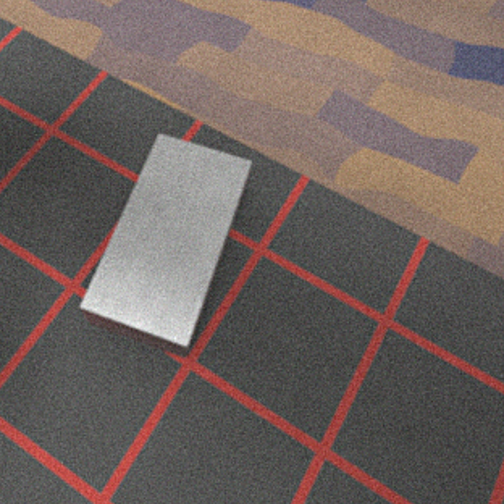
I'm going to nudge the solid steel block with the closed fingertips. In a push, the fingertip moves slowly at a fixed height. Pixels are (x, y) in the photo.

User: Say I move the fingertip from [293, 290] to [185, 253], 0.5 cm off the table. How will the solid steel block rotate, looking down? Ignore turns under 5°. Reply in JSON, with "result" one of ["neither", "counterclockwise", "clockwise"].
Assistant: {"result": "neither"}
